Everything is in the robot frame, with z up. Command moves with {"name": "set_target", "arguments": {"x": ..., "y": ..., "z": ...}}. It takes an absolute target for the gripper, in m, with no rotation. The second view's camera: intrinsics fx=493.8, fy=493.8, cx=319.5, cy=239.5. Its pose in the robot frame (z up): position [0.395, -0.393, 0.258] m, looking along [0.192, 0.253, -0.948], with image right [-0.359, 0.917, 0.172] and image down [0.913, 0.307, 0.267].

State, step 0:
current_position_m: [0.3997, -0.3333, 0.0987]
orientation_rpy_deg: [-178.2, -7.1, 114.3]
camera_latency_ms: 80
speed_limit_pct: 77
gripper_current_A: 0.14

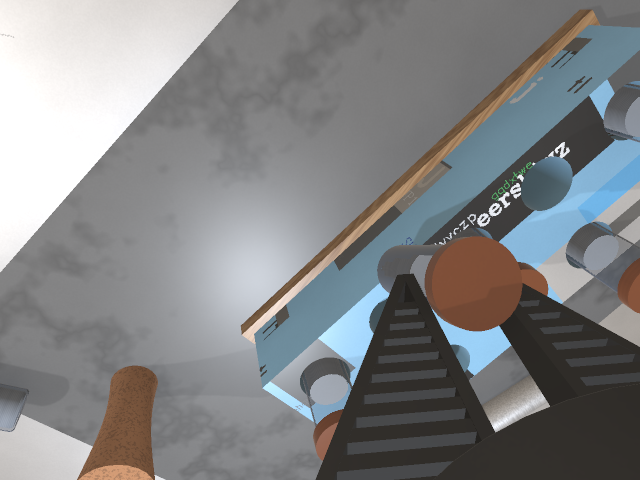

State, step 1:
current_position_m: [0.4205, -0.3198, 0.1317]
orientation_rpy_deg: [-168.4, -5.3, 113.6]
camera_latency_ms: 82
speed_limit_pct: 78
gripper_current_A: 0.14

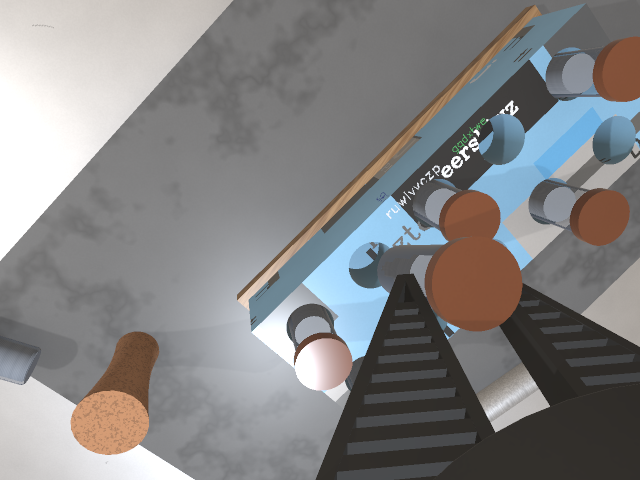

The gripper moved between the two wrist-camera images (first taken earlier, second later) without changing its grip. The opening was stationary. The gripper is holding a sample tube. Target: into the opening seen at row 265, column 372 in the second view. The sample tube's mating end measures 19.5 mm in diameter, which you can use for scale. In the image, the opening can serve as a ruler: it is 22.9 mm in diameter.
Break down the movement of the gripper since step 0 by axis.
[0.0208, 0.0135, 0.0330]

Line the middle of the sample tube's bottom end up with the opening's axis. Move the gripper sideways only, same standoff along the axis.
{"name": "set_target", "arguments": {"x": 0.4315, "y": -0.3144, "z": 0.1317}}
